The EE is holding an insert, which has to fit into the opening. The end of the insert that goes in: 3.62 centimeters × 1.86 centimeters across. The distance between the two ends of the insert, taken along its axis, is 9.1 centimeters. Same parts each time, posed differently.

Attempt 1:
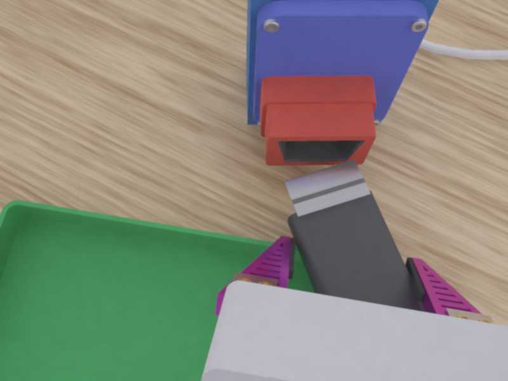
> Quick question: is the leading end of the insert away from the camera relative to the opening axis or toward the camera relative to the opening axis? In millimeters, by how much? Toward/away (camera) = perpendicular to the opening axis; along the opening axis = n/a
away, 9.4 mm

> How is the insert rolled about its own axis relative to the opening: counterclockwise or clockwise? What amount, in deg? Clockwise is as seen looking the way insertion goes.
0 degrees

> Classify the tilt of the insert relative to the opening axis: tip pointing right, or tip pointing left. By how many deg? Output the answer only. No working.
left, 17 degrees

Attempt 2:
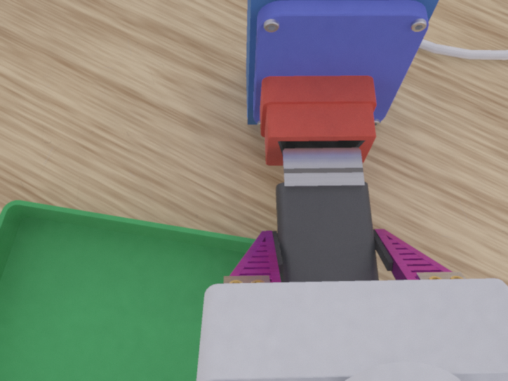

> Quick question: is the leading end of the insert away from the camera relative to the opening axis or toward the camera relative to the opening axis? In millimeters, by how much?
0.0 mm

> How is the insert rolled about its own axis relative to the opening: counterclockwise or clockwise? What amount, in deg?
0 degrees

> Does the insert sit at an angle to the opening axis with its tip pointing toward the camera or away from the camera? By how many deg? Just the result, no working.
0 degrees

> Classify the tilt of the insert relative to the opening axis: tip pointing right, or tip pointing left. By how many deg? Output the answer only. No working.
0 degrees

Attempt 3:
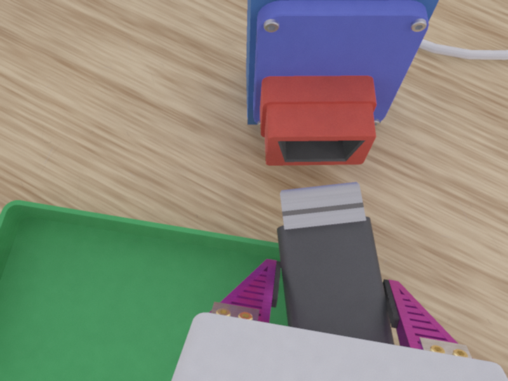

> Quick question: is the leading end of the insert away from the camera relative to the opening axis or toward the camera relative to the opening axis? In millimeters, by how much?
away, 2.4 mm

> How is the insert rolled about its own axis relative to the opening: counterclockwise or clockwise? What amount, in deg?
counterclockwise, 5 degrees

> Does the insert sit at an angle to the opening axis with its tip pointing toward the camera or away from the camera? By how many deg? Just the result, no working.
0 degrees

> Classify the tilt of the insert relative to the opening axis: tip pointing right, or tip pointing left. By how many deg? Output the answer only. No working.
left, 4 degrees

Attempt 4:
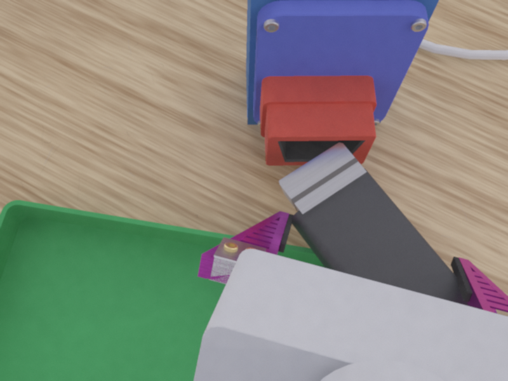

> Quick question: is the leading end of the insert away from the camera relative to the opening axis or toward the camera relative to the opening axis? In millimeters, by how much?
toward, 1.9 mm

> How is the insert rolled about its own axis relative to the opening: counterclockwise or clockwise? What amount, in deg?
counterclockwise, 1 degree

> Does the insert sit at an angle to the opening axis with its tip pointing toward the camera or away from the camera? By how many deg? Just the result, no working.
toward, 5 degrees

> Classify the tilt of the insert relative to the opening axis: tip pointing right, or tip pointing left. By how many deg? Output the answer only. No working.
left, 33 degrees

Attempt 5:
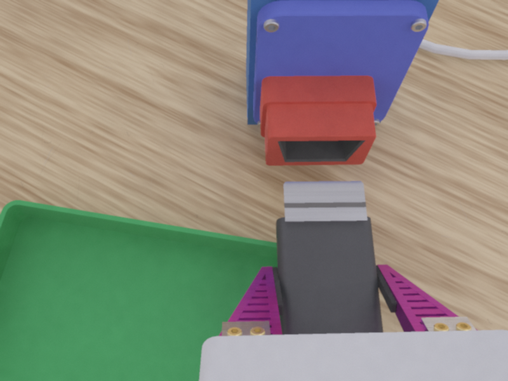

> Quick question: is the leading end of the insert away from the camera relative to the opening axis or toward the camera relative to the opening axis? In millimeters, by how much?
toward, 0.1 mm

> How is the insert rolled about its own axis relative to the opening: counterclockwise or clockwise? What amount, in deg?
0 degrees

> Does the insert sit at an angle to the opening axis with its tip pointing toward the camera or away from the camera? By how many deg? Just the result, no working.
0 degrees

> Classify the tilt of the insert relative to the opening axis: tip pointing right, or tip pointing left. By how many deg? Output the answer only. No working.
0 degrees

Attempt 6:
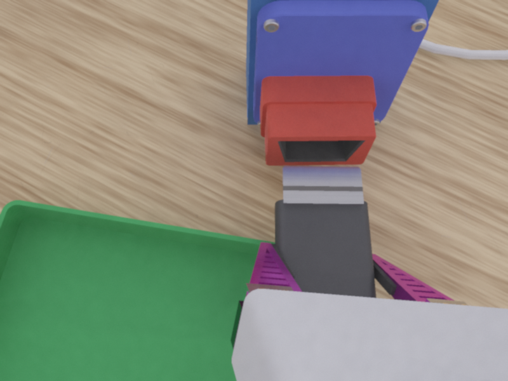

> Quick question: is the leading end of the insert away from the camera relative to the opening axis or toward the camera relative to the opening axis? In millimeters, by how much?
away, 3.0 mm

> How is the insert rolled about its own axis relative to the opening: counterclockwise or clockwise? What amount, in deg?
0 degrees

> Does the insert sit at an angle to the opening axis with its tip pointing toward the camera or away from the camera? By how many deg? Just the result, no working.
away, 3 degrees

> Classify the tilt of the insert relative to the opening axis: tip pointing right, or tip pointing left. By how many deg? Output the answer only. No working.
right, 1 degree

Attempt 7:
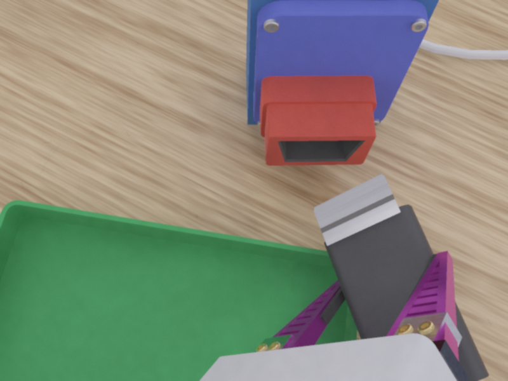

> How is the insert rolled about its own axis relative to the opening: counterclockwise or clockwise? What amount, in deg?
counterclockwise, 33 degrees

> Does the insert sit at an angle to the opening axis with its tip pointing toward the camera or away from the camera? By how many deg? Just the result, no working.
toward, 4 degrees

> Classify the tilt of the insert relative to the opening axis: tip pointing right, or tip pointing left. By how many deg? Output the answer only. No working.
left, 16 degrees
